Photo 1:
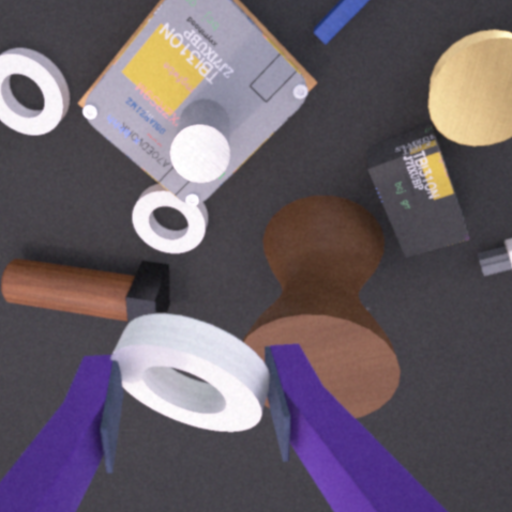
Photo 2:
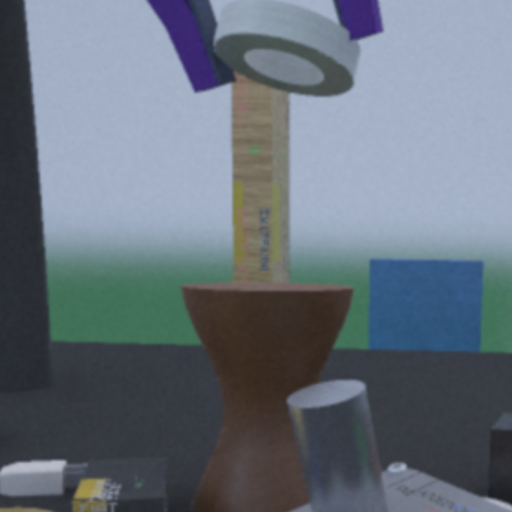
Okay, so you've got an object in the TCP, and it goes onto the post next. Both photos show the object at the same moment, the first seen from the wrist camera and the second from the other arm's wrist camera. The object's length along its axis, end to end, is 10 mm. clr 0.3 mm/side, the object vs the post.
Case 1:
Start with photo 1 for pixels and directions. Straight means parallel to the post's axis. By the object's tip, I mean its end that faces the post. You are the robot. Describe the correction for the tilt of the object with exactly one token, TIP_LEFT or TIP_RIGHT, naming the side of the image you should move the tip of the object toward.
TIP_LEFT
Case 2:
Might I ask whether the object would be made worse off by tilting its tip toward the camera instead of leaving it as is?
Yes
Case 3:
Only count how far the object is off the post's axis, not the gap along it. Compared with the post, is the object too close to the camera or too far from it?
Too far
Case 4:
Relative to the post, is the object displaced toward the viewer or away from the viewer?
Away from the viewer
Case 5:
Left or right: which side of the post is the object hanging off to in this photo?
right
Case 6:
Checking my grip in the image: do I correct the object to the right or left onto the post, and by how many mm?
Left, 5.8 mm
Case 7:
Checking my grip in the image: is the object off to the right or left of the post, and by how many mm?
Right, 5.8 mm
